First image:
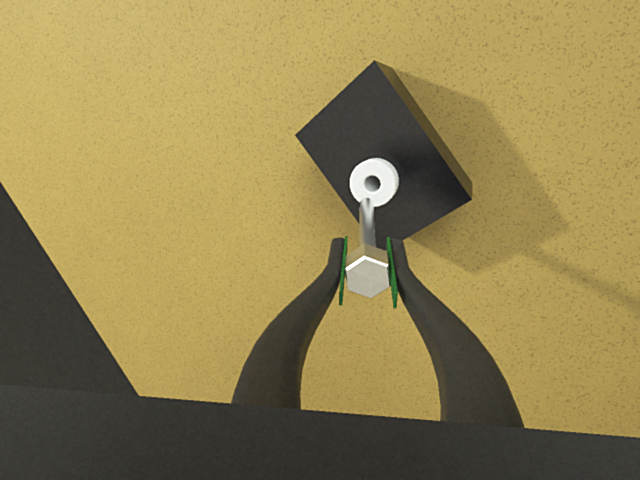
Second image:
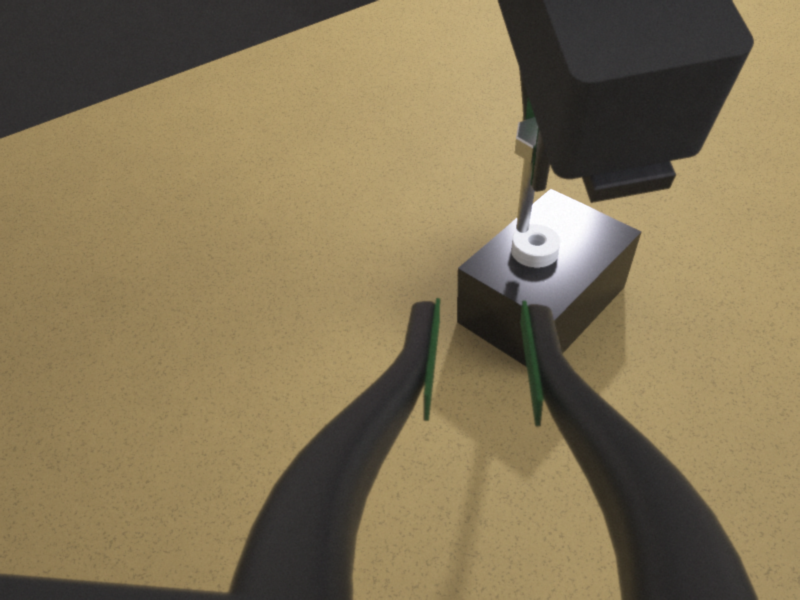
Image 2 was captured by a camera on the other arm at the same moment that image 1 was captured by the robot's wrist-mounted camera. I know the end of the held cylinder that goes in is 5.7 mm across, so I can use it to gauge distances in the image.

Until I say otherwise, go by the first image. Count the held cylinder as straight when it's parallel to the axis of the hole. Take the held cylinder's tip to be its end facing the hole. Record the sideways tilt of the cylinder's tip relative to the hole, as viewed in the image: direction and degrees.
Left, 16°
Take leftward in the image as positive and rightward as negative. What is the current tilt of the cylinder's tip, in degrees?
16°
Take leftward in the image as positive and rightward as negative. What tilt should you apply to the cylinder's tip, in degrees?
-16°
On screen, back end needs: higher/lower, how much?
Higher, 5°
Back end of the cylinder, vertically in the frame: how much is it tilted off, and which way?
5°, down
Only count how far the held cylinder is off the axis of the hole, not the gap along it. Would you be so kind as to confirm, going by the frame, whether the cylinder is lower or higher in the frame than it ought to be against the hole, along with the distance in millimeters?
Lower, 7.0 mm
